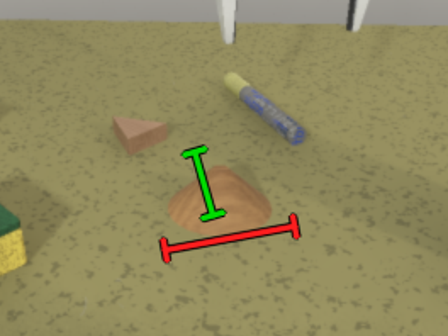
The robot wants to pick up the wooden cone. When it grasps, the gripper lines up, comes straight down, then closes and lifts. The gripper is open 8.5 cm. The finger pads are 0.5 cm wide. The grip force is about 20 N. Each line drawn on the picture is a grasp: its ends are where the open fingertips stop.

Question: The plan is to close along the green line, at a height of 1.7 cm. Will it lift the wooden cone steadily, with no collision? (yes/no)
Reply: no
